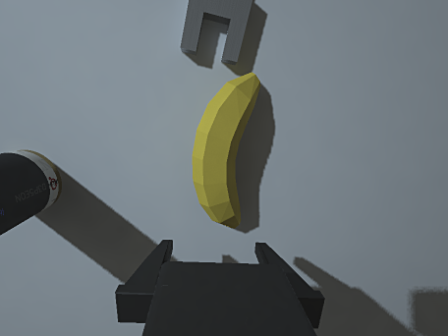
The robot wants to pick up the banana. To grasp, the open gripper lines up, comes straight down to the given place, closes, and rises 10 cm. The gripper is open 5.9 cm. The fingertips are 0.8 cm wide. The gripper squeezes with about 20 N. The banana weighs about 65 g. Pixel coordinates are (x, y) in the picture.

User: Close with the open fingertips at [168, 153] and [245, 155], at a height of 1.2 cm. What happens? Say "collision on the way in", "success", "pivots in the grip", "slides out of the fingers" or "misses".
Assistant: success
